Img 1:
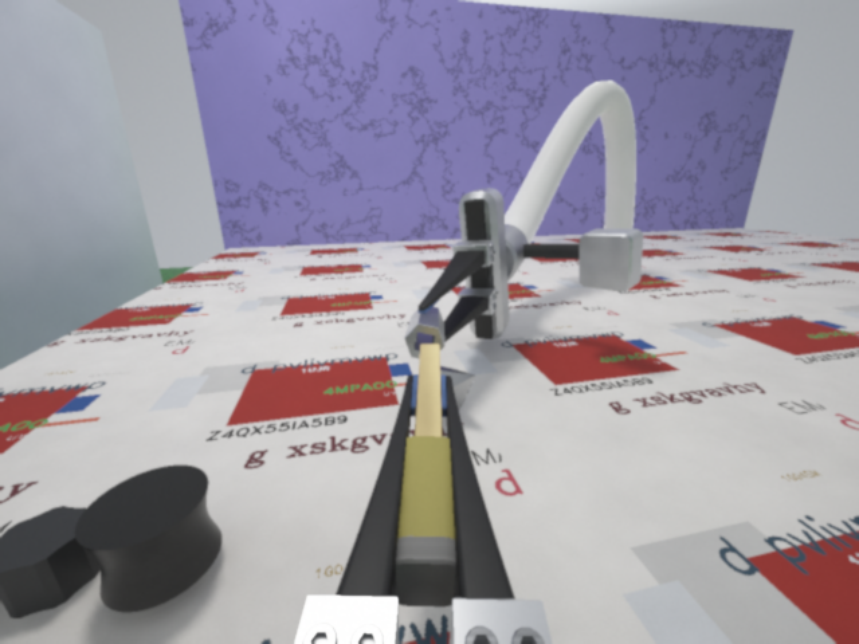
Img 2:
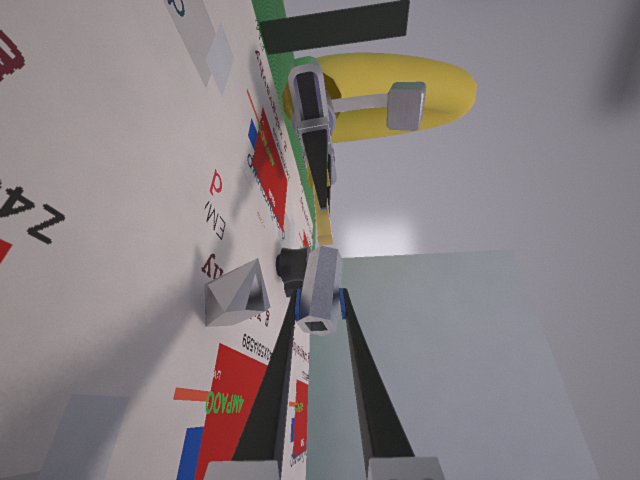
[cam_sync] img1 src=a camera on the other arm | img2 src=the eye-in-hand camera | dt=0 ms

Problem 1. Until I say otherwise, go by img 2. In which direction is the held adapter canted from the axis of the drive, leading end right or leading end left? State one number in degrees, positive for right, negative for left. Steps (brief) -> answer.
Leading end at (326,256)
30 mm back along its center line: (320,297)
If it were straight, that would be at (330,296)
The difference has a component of 9.9 px left
At about 1.79 px/mm, that's 9.9 / 1.79 = 5.5 mm
Its tail end leans asin(5.5 / 30) = 11° that way, so its leading end points right
=> 11
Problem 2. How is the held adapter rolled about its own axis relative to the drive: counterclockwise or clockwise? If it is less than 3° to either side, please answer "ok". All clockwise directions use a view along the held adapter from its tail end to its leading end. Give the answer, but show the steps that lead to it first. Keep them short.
Across its leading end, its midline runs from (312,258) to (340,254)
Matched to the drive, that would run from (311,256) to (341,256)
So it's rolled about 11° counterclockwise
=> Counterclockwise
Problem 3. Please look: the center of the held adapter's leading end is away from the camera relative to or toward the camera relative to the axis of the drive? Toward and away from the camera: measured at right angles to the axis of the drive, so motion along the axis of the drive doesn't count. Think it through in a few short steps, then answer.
Img 2: leading end at (326,256), drive at (325,240)
Img 1: leading end at (424,342), drive at (429,352)
Let g be the gap along the axis, d the offset away from img 2's camera, and s the offset to the right in img 2
s ≈ -0.6 mm
In img 2 it looks 10.3 mm out along the axis: 0.72 g + 0.7 d = 10.3
In img 1 it looks -2.9 mm across the axis (right is positive): -1.0 d - 0.07 s = -2.9
Solving: g = 11.4 mm, d = 2.9 mm
=> Away
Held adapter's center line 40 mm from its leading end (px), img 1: (427,323)
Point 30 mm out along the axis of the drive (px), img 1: (430,326)
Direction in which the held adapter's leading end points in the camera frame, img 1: [-0.03, 0.25, -0.97]
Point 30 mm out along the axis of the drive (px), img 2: (329,277)
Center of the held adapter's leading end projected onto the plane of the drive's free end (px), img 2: (324,243)
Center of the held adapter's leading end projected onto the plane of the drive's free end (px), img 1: (424,353)
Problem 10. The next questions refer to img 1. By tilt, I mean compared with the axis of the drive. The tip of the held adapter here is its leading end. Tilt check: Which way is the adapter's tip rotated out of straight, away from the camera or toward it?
The tip is rotated 11° toward the camera.
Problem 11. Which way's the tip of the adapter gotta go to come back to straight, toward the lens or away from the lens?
Away
